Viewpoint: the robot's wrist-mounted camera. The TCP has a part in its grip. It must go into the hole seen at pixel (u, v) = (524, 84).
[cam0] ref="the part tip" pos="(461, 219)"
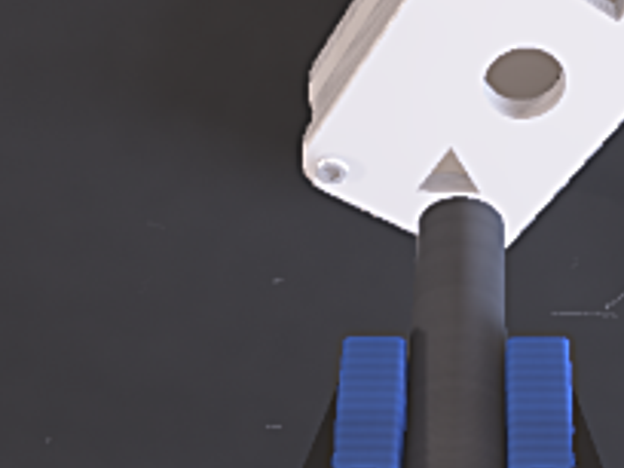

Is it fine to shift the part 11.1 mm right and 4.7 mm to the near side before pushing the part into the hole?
Not yet. Tilt the part's back end 3 deg right and 4 deg to the near side, pivoting on its leading end. Then make that move, and push it straight in.
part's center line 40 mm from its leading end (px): (454, 452)
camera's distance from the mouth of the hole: 17.5 cm
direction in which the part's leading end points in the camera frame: [0.01, -0.81, 0.59]
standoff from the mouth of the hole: 25.0 mm
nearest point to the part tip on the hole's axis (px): (536, 187)
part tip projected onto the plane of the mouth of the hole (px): (456, 115)
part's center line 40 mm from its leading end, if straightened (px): (471, 439)
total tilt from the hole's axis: 5 deg
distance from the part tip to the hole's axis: 12.0 mm
